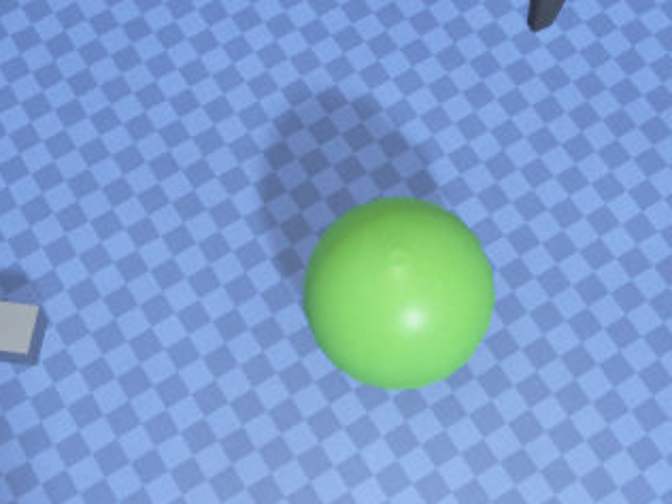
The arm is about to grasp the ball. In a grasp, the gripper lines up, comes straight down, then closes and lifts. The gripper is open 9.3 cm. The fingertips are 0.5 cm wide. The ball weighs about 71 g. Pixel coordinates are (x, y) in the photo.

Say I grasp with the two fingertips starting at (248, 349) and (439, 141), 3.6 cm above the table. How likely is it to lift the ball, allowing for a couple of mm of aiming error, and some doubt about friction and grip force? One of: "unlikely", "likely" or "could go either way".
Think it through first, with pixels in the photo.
Way in: clear.
The fingers overlap it by 1.7 cm from their tips.
They meet a corner or a slope.
That's too steep for friction to hold.
Answer: unlikely
